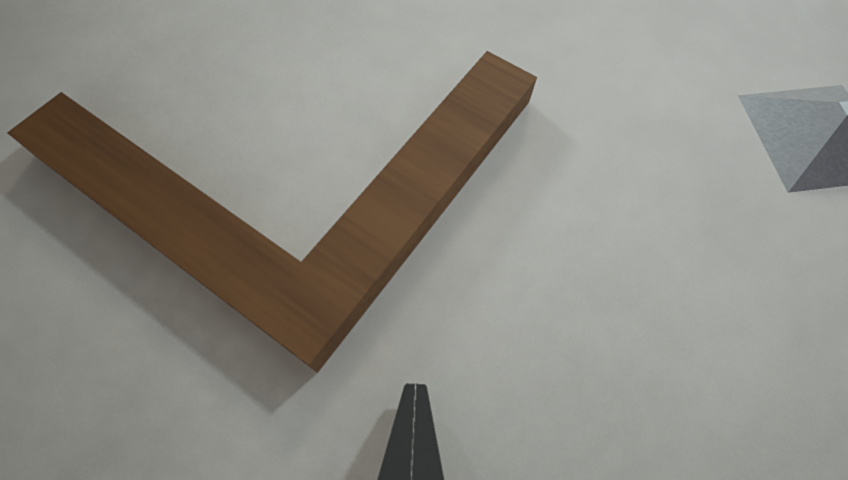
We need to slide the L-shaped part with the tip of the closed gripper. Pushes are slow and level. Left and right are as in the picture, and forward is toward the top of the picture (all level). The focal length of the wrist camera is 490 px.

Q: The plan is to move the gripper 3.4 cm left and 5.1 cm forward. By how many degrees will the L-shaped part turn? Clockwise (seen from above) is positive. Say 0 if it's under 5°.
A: 0

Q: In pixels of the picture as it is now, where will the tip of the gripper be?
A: (318, 237)

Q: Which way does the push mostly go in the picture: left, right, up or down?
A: up
